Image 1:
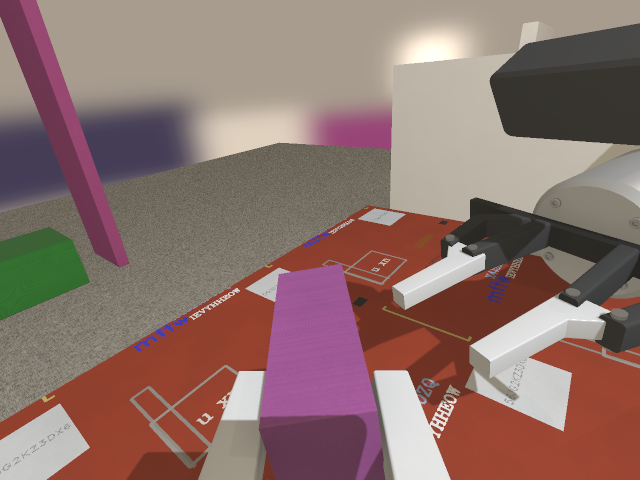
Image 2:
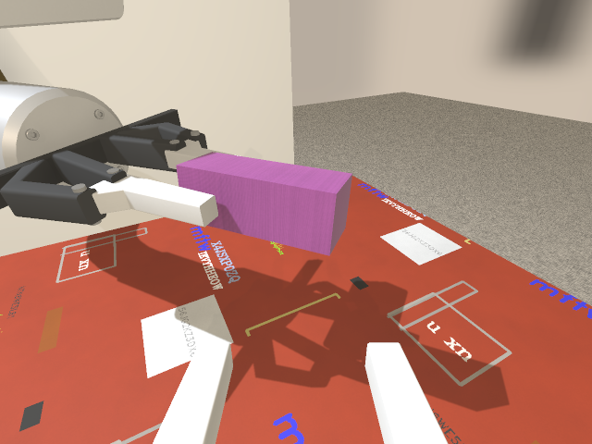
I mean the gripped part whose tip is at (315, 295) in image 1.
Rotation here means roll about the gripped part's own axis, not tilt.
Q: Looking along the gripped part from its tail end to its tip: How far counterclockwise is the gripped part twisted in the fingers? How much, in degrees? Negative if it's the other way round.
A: 9

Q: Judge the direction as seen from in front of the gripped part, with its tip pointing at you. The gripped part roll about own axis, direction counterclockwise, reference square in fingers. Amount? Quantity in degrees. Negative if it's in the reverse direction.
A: -9

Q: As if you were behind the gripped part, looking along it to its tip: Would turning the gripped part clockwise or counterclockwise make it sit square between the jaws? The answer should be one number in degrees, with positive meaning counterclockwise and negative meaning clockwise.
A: -9

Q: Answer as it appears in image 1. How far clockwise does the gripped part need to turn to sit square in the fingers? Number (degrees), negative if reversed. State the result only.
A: 9
